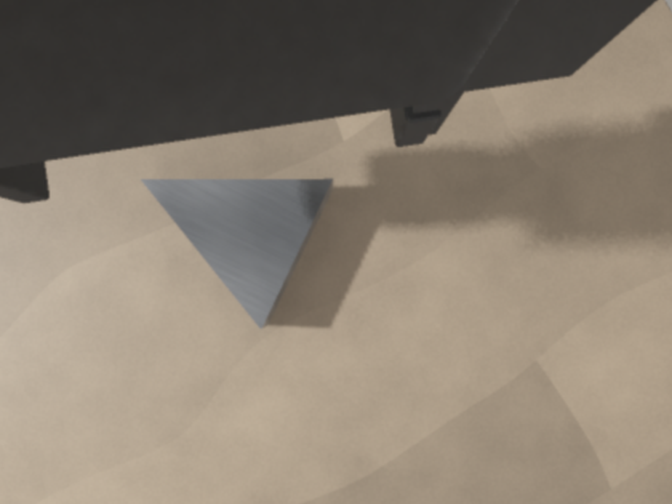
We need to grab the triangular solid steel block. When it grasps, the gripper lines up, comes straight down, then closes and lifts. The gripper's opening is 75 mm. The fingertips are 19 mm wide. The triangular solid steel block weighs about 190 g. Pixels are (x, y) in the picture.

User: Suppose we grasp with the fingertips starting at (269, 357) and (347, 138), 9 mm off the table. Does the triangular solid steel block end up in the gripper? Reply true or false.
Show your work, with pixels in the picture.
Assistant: Way in: clear.
The fingers overlap it by 10 mm from their tips.
Width at the pads: 50 mm
Once gripped, the pads press on it head-on.
Weight: about 190 g
Center of mass: (249, 231), 16 mm horizontally from the middle of where it's gripped
The pads can hold that.
Answer: true
